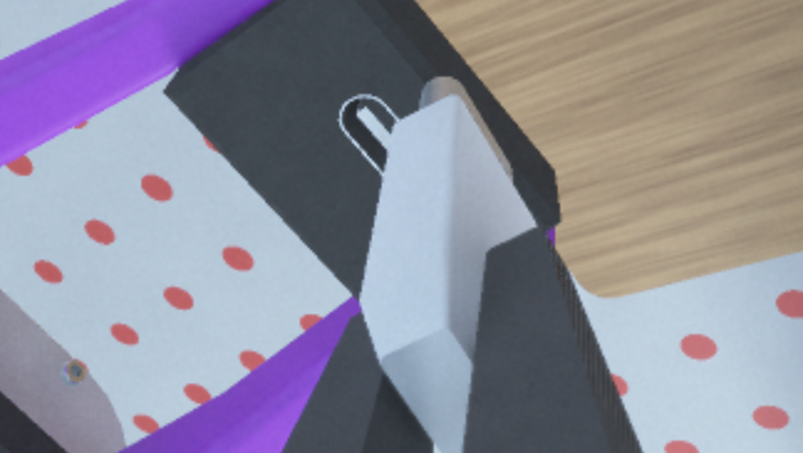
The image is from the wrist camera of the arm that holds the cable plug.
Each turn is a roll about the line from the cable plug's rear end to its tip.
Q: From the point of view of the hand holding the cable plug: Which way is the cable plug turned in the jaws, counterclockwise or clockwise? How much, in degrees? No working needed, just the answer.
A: 0.0°
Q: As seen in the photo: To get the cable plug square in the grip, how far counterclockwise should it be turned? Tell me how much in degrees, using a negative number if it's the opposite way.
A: 0.0
